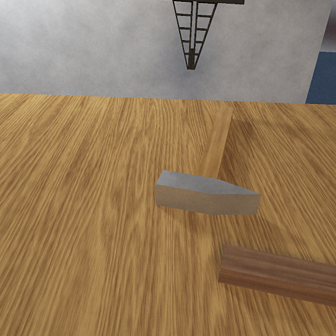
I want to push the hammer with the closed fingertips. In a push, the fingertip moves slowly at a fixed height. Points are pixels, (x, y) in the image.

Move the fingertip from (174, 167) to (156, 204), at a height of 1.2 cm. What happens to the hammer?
It slides, and turns counterclockwise by about 40° (seen from above).

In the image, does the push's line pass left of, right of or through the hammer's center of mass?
Left of it

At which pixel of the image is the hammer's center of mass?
(201, 185)

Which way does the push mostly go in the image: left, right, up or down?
down
